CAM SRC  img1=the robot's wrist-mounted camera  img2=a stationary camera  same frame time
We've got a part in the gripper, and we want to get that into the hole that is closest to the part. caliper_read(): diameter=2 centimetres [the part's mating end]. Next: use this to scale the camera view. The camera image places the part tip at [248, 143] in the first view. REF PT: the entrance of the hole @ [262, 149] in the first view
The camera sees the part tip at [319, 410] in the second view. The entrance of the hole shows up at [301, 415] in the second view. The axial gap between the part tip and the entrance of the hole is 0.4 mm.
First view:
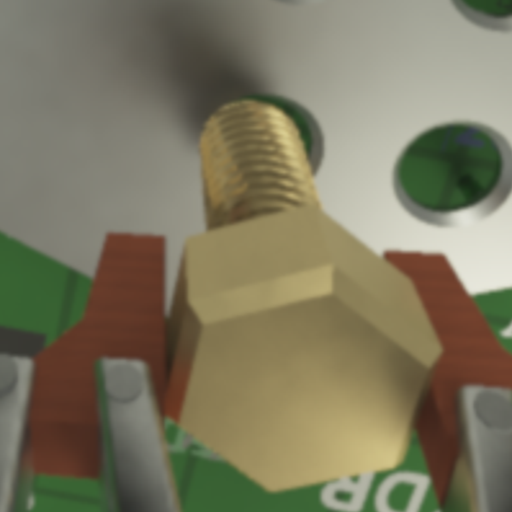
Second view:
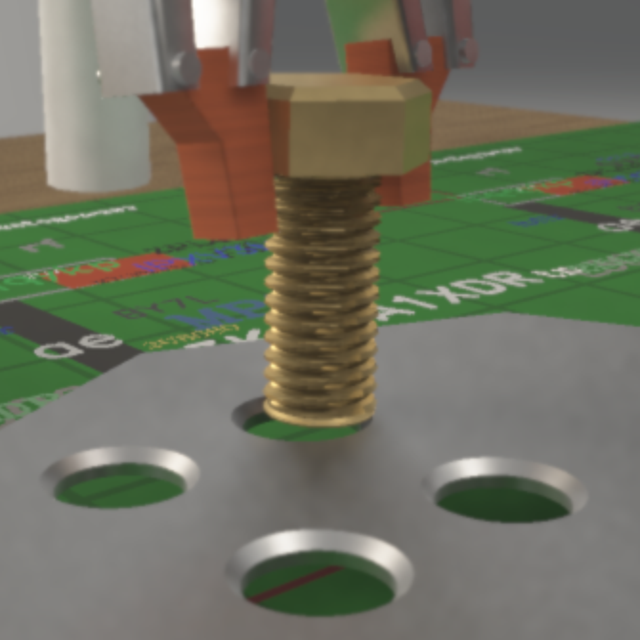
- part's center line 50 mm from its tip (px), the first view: [290, 350]
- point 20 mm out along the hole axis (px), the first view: [281, 213]
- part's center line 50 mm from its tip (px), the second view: [325, 121]
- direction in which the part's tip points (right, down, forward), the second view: [-0.01, 0.98, 0.22]
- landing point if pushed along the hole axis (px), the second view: [319, 413]
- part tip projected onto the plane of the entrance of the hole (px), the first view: [248, 142]
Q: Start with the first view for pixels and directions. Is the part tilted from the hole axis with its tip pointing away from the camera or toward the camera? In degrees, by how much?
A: 0°
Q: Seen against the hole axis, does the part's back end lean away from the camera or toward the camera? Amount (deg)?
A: 0°
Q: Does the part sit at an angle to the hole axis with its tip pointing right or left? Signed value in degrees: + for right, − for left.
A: 2
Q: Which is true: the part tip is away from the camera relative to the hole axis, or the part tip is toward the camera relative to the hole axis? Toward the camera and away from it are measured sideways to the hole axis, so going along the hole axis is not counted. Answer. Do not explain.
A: toward
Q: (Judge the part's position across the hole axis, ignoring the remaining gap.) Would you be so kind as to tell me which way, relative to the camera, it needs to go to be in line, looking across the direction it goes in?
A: Away from the camera
